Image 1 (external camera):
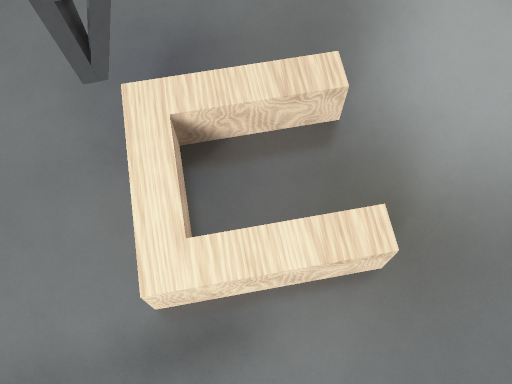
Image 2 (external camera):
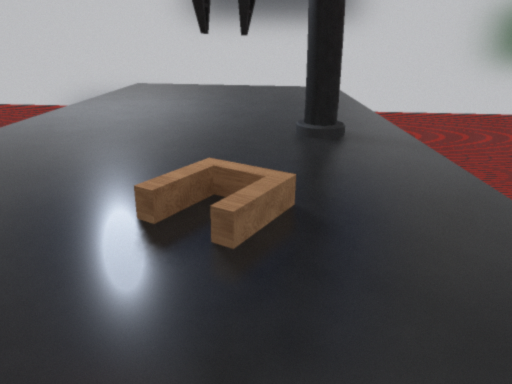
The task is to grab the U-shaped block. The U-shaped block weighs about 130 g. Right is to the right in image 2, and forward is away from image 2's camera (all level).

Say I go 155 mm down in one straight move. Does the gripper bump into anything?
Yes
